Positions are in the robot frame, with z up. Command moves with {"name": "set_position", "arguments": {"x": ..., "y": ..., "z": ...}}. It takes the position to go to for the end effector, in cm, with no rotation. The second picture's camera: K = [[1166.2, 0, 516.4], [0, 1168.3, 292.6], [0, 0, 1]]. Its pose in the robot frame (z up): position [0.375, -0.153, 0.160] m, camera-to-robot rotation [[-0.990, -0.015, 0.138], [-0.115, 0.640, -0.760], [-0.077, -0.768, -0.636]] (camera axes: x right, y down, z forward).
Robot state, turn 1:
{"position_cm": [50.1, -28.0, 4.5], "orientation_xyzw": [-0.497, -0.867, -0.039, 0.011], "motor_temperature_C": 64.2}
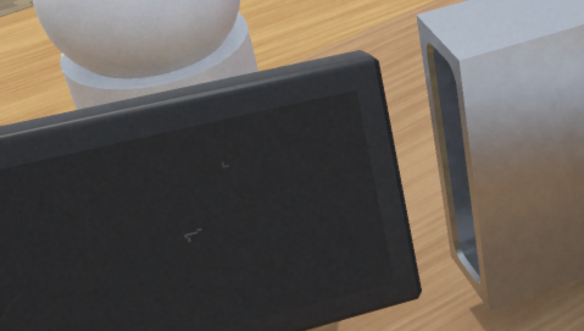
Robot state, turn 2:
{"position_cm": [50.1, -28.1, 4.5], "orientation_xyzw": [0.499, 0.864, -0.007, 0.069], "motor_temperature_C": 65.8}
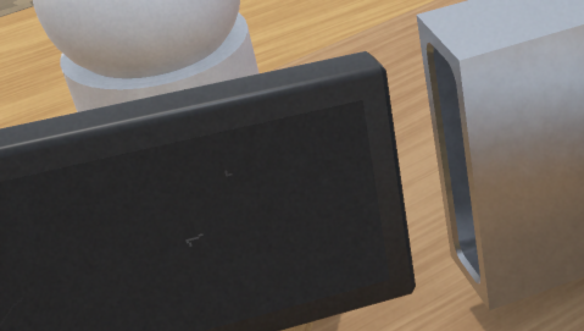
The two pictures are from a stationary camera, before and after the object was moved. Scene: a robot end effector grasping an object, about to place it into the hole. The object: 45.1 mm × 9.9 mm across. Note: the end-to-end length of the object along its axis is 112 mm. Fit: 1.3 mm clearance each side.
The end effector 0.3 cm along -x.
{"name": "set_position", "arguments": {"x": 49.8, "y": -28.1, "z": 4.5}}
